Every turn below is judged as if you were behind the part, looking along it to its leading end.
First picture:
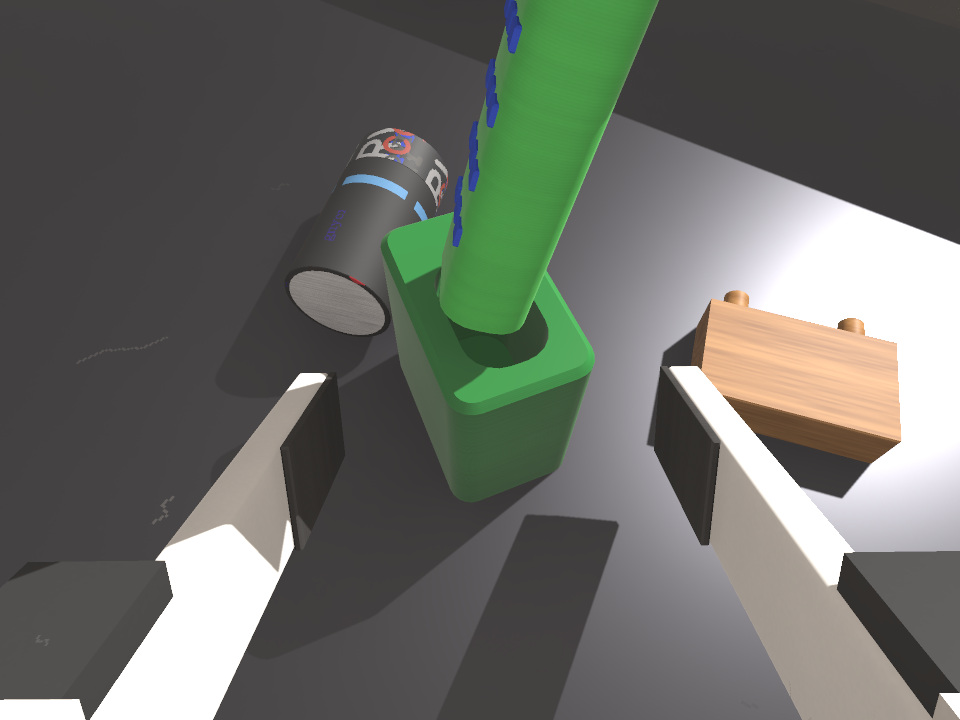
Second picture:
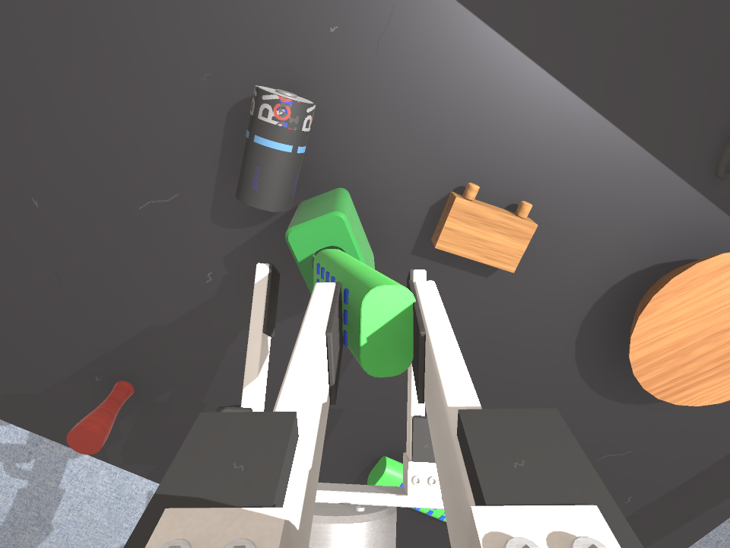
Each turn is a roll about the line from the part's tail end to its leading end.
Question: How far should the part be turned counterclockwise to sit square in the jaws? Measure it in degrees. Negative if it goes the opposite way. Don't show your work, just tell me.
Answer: 3
